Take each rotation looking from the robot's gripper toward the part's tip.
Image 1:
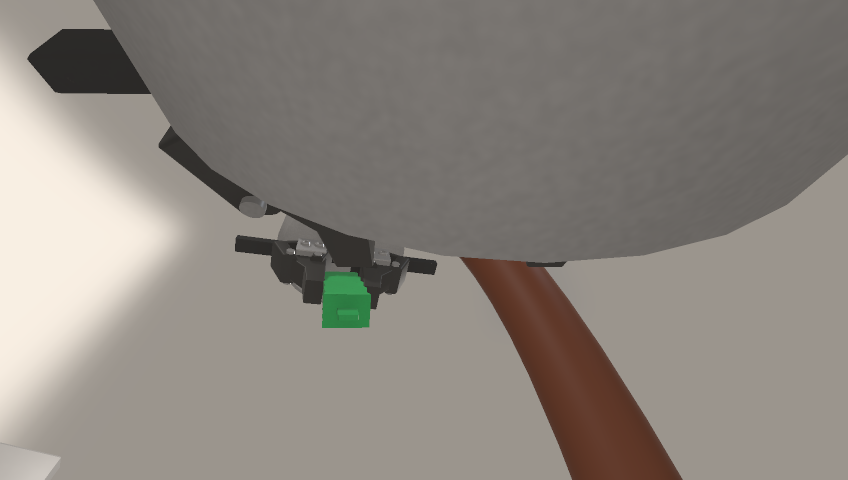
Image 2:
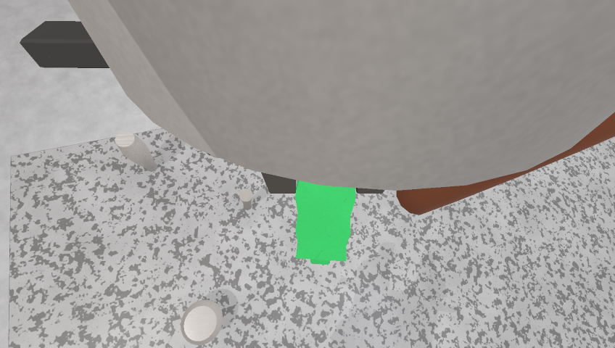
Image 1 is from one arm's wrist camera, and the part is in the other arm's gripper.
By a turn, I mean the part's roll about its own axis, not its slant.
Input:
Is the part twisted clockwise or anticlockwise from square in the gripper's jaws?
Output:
clockwise
